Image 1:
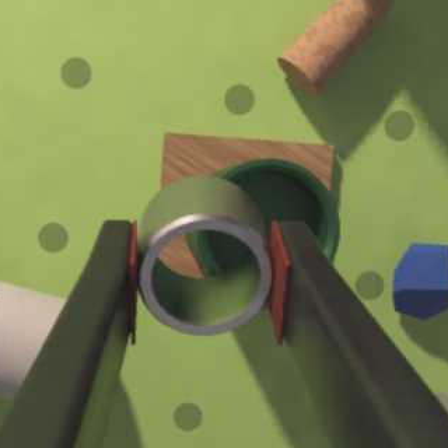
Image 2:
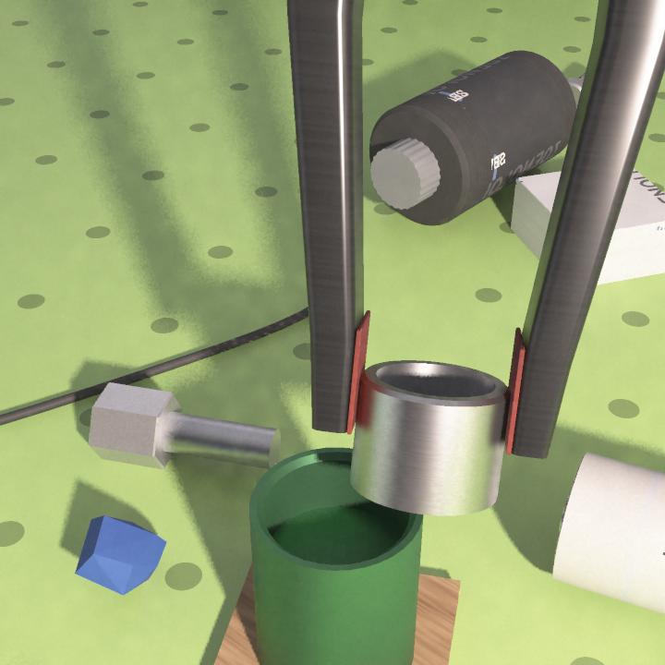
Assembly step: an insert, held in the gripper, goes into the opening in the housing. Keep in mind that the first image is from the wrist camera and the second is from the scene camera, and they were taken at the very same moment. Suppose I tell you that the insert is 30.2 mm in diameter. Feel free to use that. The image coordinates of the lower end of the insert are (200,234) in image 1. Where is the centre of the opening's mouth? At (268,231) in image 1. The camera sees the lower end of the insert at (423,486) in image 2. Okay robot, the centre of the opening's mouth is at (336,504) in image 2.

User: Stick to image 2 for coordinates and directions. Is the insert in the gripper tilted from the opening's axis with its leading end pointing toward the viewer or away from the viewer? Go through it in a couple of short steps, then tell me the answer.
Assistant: Leading end at (423,486)
20 mm back along its center line: (434,392)
If it were straight, that would be at (428,409)
The difference has a component of 23.6 px away from the viewer
At about 3.17 px/mm, that's 23.6 / 3.17 = 7.4 mm
Its back end leans asin(7.4 / 20) = 22° that way, so its leading end points toward the viewer
=> Toward
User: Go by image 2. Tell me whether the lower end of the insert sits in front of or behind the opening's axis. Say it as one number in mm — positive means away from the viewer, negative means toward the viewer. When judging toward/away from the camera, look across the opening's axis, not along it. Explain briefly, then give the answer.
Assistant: Leading end at (423,486), opening at (336,504)
Gap along the axis ≈ 7.5 mm
Pushed straight in, it lands at (421,512)
Its miss has a component of 3.9 px toward the viewer
Scale that way ≈ 3.38 px/mm
Offset = 3.9 / 3.38 = 1.2 mm
=> -1.2
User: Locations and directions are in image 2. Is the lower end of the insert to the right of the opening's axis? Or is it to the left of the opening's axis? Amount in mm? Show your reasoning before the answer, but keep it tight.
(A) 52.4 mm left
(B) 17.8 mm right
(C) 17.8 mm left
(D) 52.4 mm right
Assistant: Leading end at (423,486), opening at (336,504)
Gap along the axis ≈ 7.5 mm
Pushed straight in, it lands at (421,512)
Its miss has a component of 85.3 px to the right
Scale that way ≈ 4.78 px/mm
Offset = 85.3 / 4.78 = 17.8 mm
=> B
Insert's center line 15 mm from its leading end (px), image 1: (204,263)
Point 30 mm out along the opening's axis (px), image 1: (293,238)
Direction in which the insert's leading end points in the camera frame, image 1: [0.00, -0.48, 0.88]
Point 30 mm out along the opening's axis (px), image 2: (337,392)
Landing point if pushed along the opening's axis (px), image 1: (198,232)
